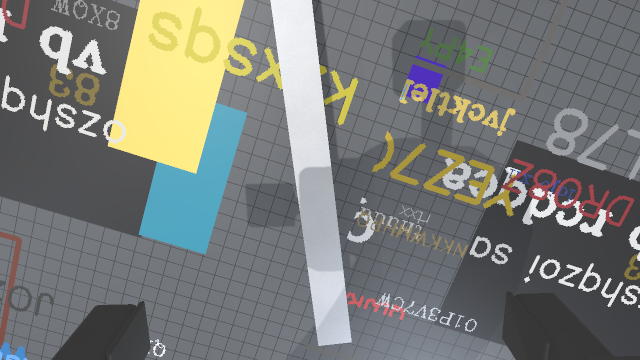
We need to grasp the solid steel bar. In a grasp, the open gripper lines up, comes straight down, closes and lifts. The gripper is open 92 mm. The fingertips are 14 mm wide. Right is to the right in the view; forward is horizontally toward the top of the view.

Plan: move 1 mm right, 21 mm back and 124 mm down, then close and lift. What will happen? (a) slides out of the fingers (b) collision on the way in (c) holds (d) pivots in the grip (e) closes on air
c

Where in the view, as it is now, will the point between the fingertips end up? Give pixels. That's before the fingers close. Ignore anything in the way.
(321, 222)

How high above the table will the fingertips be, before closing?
12 mm

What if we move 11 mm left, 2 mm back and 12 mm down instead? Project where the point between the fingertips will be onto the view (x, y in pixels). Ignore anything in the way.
(284, 303)

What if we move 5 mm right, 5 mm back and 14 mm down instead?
(342, 307)
